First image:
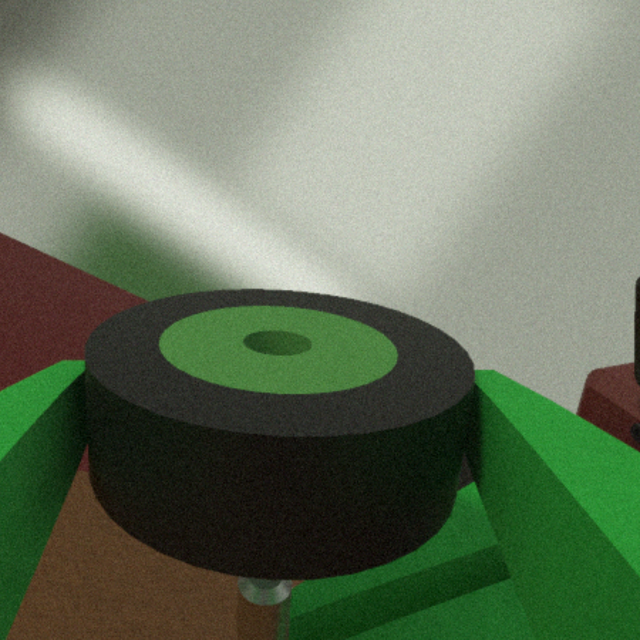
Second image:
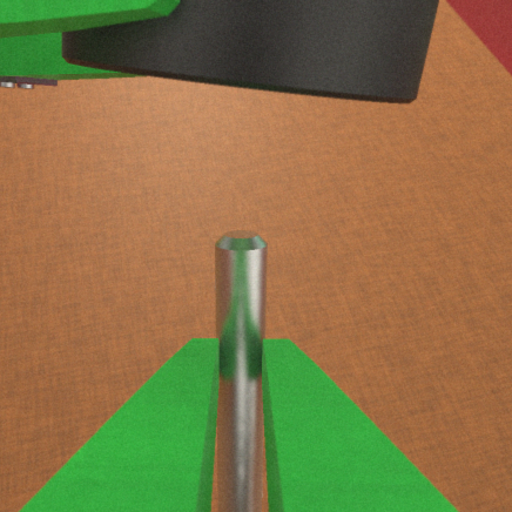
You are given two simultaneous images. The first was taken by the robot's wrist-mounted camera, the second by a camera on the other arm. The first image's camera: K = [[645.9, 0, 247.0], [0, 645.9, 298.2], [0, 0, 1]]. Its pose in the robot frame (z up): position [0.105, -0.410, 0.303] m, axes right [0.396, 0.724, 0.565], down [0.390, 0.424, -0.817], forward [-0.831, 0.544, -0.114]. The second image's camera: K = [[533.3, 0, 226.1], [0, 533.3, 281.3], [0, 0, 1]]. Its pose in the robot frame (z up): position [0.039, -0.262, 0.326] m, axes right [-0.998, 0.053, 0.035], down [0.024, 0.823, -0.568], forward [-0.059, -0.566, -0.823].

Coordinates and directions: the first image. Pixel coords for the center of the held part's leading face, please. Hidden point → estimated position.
[271, 457]

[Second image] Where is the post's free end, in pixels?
[241, 234]

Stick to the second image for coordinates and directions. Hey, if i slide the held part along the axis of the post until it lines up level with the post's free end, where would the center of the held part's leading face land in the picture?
[239, 234]

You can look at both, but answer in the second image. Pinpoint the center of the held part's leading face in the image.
[239, 81]

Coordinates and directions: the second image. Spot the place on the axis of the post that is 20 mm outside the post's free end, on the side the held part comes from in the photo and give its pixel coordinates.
[241, 120]

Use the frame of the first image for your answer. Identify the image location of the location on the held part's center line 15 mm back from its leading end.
[276, 371]

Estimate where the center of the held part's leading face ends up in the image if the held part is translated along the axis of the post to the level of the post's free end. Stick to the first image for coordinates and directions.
[265, 576]

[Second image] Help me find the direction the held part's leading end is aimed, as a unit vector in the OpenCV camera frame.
[-0.11, 0.92, 0.38]

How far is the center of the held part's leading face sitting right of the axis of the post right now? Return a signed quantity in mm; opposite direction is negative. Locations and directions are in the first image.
0

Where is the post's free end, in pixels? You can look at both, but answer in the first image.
[265, 575]

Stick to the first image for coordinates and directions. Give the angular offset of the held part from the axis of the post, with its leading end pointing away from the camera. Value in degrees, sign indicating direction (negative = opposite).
-7.3

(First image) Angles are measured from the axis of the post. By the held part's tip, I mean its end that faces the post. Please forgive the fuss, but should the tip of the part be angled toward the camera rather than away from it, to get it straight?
No

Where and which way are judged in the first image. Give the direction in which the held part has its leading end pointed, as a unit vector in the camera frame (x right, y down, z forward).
[-0.04, 0.95, 0.30]

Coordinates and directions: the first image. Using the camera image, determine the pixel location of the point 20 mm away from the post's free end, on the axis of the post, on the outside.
[269, 486]

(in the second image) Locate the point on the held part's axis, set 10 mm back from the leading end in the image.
[247, 15]

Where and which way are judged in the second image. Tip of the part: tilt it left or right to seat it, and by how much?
Right by 6.6°

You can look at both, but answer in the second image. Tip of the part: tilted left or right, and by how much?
Left by 6.6°

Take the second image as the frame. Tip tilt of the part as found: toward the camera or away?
As found, the tip is tilted 3.1° away from the camera.

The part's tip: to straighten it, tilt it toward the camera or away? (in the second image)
Toward, by 3.1°.
